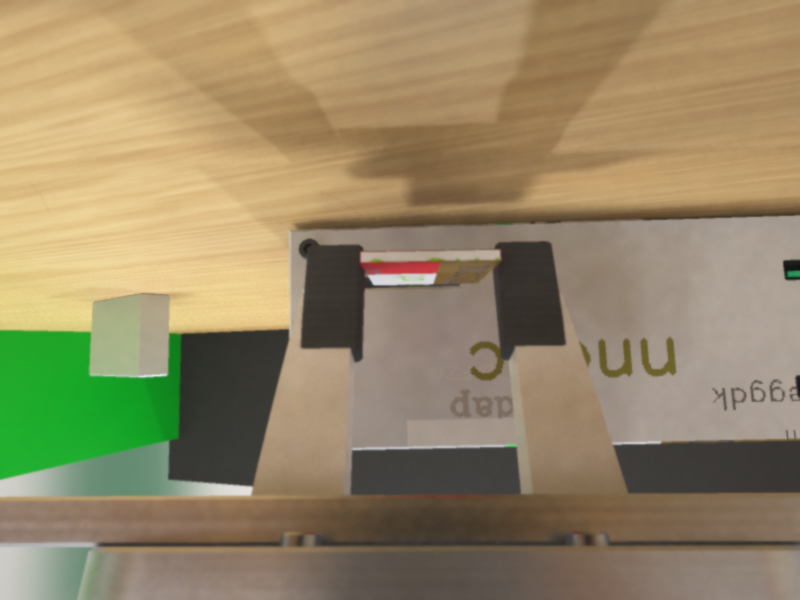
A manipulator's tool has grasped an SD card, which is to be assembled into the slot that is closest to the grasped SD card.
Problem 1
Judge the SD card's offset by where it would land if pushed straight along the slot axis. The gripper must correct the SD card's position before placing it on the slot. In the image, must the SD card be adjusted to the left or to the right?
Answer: To the left
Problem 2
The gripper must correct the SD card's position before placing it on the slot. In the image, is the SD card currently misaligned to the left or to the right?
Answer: To the right
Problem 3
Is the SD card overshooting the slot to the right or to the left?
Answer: right
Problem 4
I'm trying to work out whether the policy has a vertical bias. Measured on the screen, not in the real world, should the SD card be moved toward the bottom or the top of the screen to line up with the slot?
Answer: Top
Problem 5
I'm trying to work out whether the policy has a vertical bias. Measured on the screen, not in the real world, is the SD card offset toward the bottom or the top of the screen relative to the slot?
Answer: Bottom
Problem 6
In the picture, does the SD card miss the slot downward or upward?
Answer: It misses downward in the picture.
